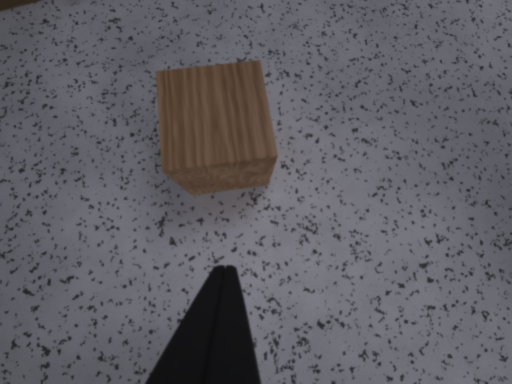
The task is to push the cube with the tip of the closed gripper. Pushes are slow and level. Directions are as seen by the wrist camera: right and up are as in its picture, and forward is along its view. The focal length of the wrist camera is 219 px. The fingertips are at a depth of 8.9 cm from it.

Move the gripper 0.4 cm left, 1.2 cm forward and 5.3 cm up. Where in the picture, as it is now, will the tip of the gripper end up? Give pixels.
(220, 146)

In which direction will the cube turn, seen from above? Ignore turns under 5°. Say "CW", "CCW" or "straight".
straight

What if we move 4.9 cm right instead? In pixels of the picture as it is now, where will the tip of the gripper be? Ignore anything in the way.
(345, 270)
